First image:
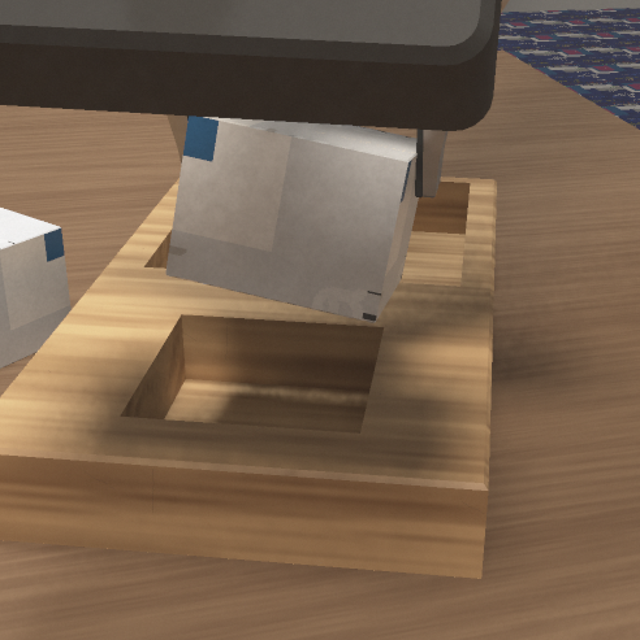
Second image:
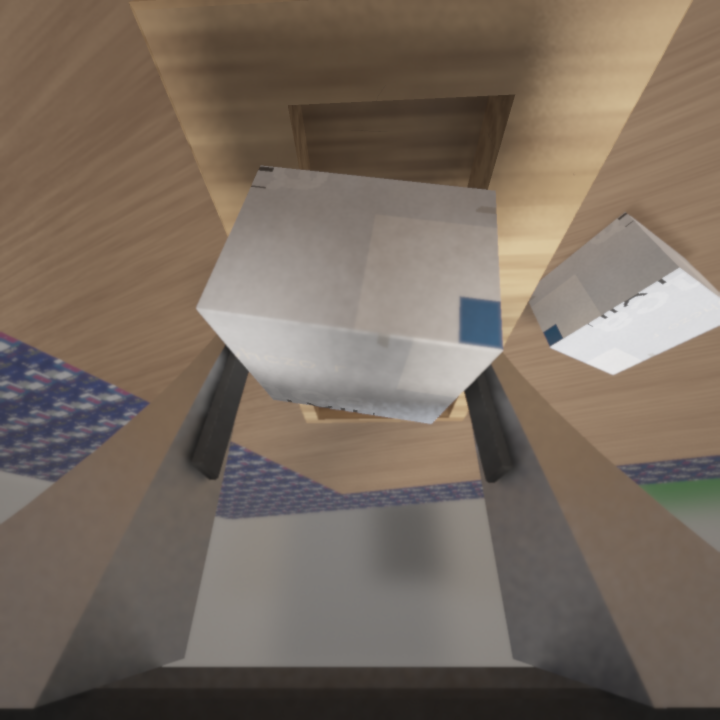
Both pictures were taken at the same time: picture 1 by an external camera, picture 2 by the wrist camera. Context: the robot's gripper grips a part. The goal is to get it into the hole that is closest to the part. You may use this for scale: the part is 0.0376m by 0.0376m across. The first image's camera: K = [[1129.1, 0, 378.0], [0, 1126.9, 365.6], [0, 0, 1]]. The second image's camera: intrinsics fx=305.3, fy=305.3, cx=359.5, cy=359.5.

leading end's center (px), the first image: (292, 278)
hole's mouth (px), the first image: (262, 368)
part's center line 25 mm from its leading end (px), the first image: (316, 146)
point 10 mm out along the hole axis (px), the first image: (261, 322)
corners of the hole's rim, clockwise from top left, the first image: (181, 314), (384, 327), (360, 433), (119, 416)
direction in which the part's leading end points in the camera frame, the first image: [-0.20, 0.93, 0.30]
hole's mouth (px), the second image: (394, 211)
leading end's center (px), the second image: (370, 260)
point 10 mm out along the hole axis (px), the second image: (396, 233)
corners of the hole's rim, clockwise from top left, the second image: (287, 105), (515, 94), (462, 278), (319, 282)
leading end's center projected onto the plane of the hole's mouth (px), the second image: (369, 212)
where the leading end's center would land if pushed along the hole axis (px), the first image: (293, 369)
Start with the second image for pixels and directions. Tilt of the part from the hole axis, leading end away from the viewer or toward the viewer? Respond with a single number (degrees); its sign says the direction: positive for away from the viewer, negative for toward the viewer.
-10.2
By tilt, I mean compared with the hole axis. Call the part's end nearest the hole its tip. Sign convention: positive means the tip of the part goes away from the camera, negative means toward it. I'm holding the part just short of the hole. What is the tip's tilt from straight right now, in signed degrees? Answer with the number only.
-10.2
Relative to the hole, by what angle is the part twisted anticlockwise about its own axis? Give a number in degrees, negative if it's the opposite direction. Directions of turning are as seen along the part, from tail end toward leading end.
-3.5
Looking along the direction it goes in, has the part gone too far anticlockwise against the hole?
No
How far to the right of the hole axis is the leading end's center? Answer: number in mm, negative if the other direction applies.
-6.2
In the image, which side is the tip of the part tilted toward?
Right
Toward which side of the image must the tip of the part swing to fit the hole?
Left
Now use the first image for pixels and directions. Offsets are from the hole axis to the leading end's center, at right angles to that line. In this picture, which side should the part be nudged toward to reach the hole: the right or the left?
It should be nudged toward the left.
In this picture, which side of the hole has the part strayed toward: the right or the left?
It has strayed toward the right.
